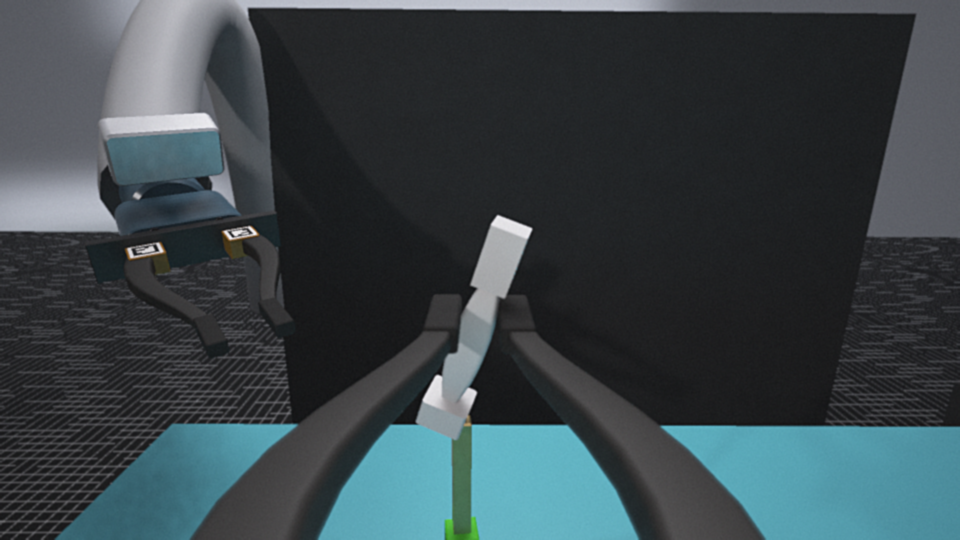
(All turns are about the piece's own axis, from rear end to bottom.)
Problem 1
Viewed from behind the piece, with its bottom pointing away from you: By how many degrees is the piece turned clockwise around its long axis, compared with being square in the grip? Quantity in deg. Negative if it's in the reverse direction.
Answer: +14
